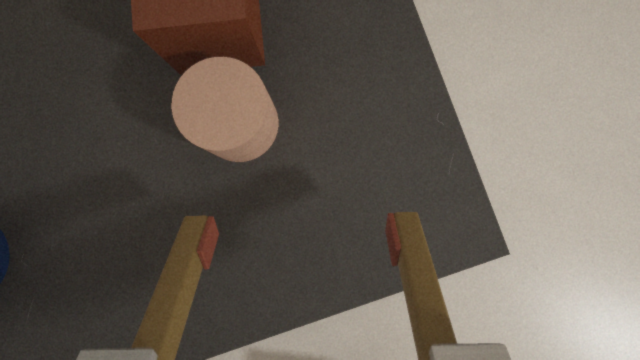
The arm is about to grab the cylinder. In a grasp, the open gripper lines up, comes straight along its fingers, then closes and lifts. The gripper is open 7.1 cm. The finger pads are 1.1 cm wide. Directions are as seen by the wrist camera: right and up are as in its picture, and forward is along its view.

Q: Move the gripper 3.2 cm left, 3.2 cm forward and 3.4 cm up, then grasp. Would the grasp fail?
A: Yes
